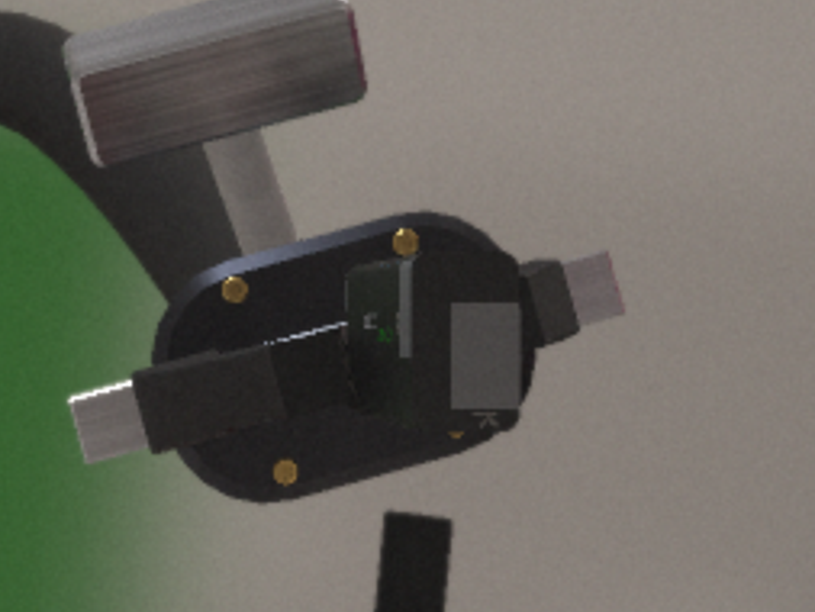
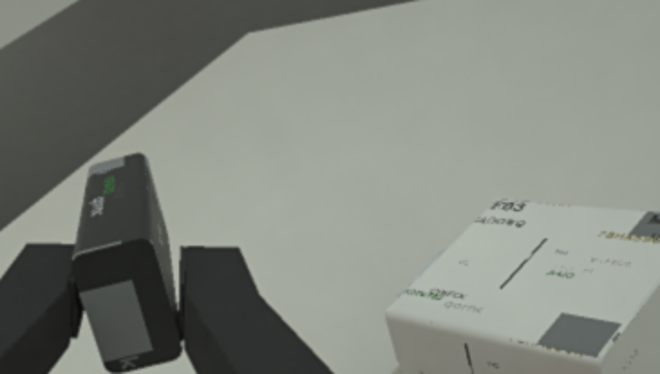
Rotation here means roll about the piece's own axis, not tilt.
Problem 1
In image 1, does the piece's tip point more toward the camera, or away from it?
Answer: Toward
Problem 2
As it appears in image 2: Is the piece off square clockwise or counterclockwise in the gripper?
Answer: Counterclockwise
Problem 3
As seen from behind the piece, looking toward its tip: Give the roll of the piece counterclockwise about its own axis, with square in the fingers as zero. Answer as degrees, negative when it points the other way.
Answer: 15
